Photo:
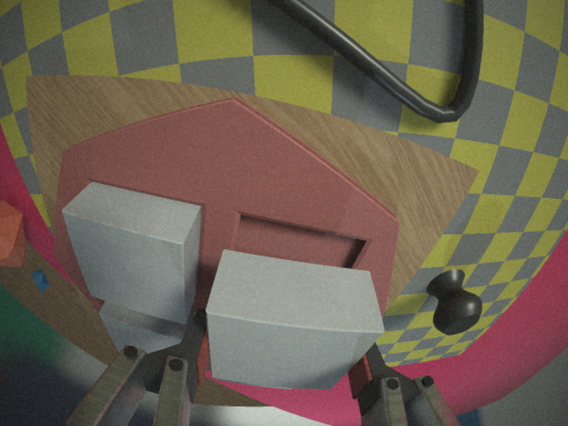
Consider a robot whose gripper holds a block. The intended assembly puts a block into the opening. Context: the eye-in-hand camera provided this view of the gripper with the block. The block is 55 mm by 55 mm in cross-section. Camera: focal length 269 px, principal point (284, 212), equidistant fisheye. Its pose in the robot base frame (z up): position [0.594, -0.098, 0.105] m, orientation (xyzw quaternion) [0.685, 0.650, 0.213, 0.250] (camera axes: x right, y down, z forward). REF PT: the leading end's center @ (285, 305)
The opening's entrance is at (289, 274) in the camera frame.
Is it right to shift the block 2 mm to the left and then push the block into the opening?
Not yet. That move goes the wrong way. Turn the block 4 degrees clockwise, as seen from its back end. Shift the block 2 mm to the right. Then guide it straight in.
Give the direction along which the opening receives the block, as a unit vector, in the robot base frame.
[0.07, -0.02, -1.00]
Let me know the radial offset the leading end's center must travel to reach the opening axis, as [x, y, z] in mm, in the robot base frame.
[0.3, 1.9, 0.0]
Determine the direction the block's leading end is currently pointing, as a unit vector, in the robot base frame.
[0.08, 0.00, -1.00]
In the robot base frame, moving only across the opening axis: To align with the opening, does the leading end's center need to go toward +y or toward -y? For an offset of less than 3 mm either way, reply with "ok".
ok
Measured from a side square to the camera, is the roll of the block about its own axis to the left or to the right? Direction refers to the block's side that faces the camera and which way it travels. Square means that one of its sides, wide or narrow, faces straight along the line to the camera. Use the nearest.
Right
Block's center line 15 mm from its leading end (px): (284, 334)
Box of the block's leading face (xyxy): [222, 249, 367, 340]
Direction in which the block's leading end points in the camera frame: [0.03, -0.56, 0.83]
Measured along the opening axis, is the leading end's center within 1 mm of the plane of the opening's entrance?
No
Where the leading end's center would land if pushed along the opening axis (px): (285, 274)
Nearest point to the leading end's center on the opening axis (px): (289, 305)
